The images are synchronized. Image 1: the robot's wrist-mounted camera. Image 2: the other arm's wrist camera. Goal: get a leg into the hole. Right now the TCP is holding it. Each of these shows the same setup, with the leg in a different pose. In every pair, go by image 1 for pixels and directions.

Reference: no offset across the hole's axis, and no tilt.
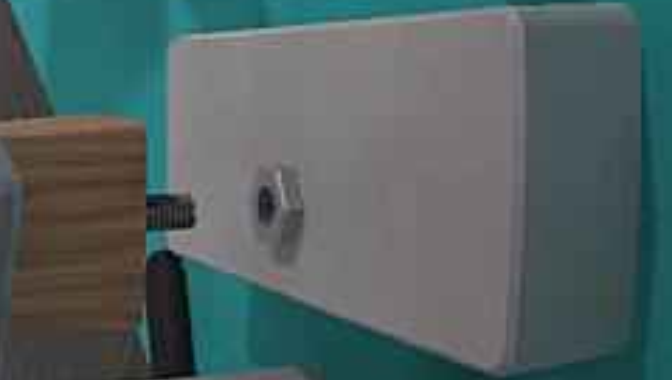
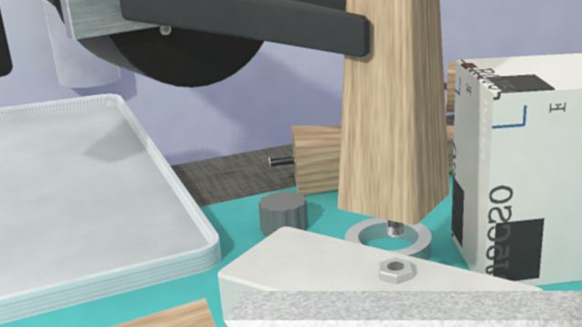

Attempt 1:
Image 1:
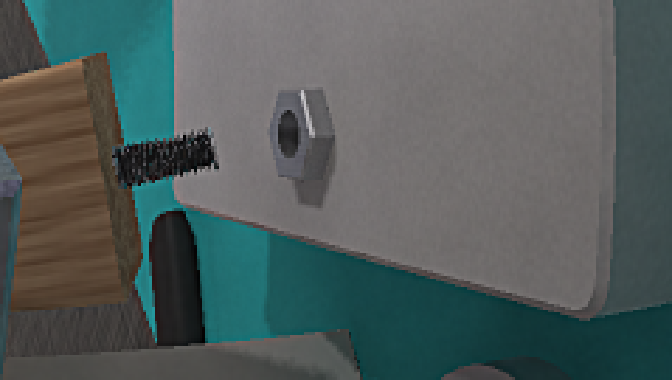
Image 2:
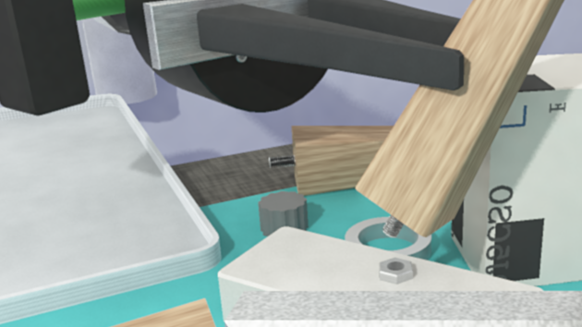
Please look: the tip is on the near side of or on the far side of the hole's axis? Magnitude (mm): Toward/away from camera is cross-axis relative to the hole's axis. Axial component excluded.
2.8 mm to the near side
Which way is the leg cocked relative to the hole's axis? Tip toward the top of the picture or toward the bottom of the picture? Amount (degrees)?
9° up
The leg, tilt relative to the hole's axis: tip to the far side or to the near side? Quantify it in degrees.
25° to the near side

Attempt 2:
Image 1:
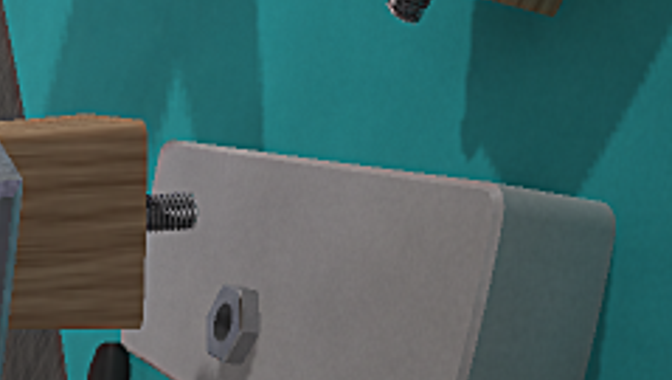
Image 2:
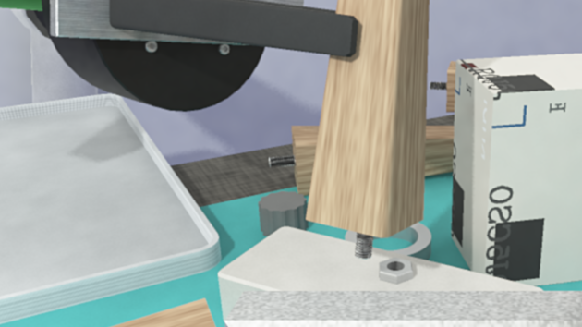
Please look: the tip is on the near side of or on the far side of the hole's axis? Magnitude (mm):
5.2 mm to the near side
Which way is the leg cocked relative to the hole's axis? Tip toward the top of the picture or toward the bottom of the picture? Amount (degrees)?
12° up

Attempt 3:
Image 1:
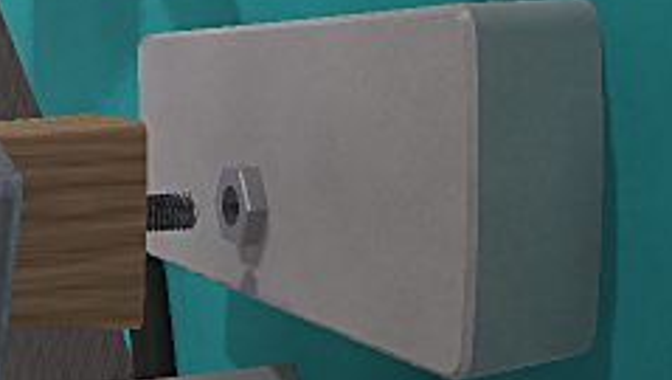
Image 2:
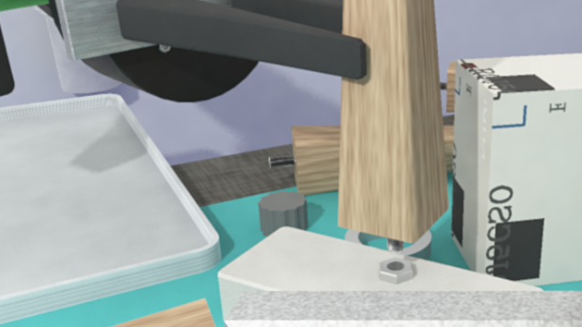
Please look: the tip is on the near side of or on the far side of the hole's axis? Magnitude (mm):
0.1 mm to the near side
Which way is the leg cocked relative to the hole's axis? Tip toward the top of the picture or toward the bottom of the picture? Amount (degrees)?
1° down
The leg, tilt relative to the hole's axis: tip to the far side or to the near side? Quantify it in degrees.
1° to the far side

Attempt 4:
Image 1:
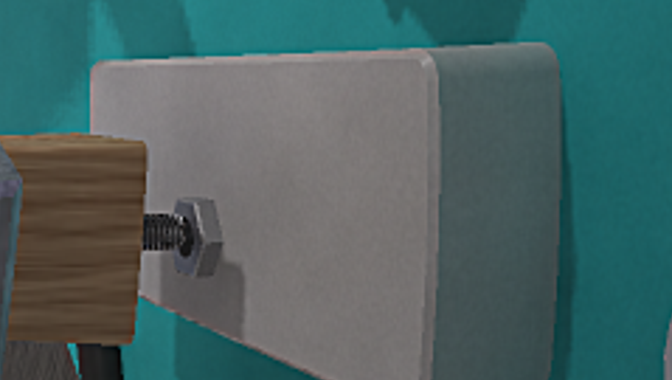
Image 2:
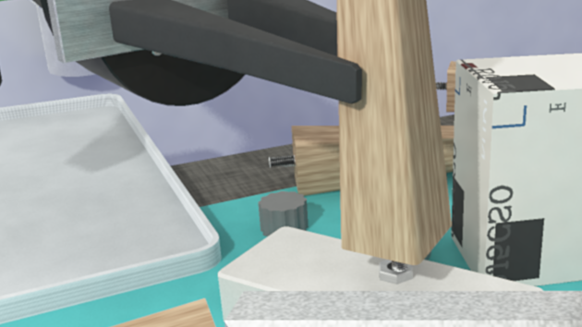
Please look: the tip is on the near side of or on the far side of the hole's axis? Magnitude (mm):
1.9 mm to the far side
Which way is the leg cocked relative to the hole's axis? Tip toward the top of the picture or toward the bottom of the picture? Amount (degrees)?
4° down
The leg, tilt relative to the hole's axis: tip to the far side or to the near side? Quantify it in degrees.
2° to the far side
